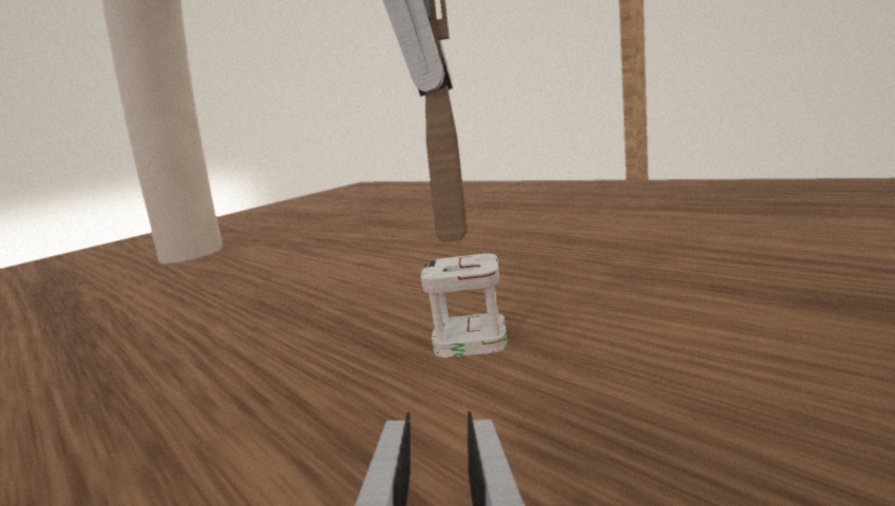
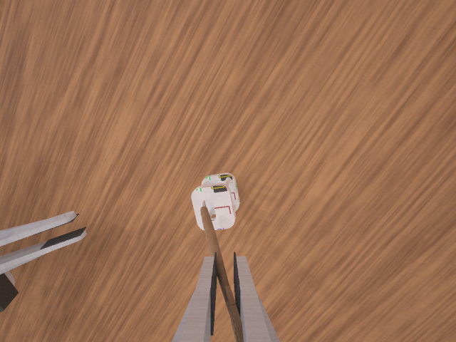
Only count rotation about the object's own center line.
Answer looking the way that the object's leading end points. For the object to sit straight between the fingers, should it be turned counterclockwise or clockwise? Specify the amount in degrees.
Clockwise, 9°
